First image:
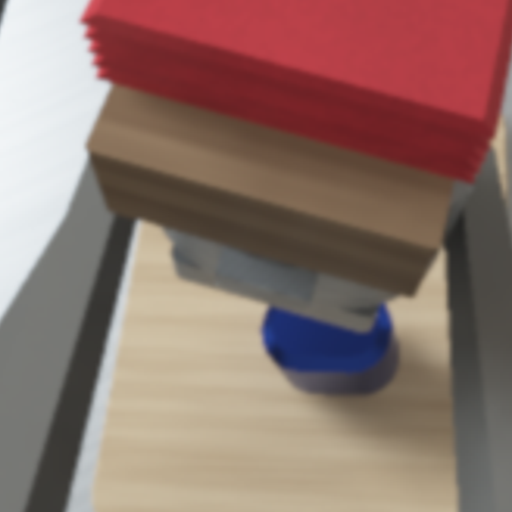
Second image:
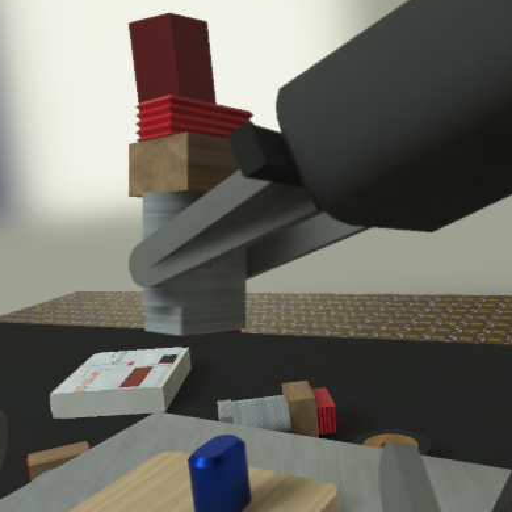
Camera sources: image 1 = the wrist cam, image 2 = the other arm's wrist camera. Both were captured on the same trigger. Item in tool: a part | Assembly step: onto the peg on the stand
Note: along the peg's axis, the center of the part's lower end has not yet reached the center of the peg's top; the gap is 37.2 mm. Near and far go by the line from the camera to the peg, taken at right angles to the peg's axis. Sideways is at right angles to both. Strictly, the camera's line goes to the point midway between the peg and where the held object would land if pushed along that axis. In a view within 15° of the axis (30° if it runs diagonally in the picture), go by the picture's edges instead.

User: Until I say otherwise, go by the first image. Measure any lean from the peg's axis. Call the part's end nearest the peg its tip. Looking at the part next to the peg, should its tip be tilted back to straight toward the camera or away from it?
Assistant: Its tip should be tilted back toward the camera.
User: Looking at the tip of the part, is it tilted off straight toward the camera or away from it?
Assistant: Away
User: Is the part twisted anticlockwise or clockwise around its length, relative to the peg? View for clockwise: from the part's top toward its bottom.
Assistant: clockwise
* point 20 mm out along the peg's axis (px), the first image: (307, 291)
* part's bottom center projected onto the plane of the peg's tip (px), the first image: (325, 309)
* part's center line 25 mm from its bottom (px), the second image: (196, 247)
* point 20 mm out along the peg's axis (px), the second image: (209, 384)
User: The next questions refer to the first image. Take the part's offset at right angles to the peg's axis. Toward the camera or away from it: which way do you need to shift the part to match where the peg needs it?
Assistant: Toward
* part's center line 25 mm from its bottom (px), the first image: (297, 170)
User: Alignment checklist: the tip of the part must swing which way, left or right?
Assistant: right
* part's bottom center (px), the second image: (196, 329)
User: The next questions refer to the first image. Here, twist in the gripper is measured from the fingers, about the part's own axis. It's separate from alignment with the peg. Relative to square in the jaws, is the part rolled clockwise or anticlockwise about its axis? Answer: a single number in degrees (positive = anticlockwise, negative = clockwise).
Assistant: -12
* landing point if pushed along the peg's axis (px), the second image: (210, 444)
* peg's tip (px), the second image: (216, 445)
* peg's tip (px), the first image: (325, 325)
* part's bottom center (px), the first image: (291, 236)
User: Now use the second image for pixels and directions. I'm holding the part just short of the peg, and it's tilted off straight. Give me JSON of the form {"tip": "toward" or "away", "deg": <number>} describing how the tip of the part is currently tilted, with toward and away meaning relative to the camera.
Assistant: {"tip": "toward", "deg": 8}
